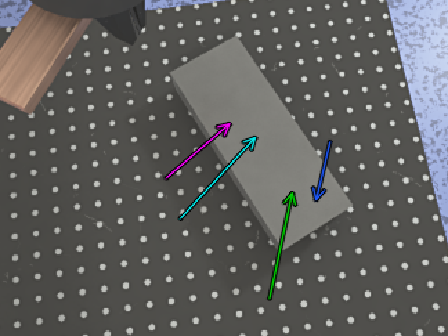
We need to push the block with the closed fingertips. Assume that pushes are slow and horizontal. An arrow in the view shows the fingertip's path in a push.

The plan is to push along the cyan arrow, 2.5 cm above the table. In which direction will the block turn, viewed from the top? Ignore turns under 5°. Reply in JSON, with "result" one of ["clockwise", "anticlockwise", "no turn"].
{"result": "no turn"}
